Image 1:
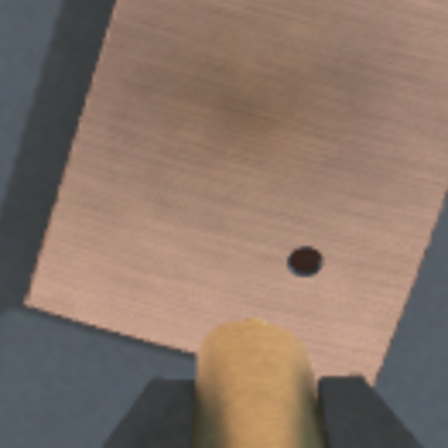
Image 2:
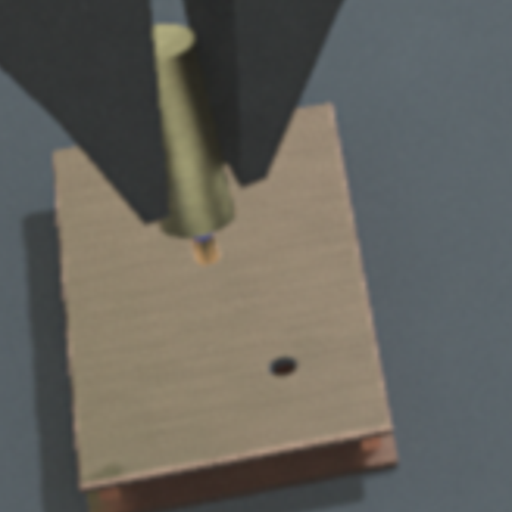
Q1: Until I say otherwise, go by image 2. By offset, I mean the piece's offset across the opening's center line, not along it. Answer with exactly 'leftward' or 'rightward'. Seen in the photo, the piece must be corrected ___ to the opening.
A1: rightward

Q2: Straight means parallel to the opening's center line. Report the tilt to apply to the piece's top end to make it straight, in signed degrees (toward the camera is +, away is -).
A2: +5°

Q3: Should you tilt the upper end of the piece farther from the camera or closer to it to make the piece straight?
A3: closer

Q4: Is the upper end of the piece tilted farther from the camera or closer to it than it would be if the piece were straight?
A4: farther
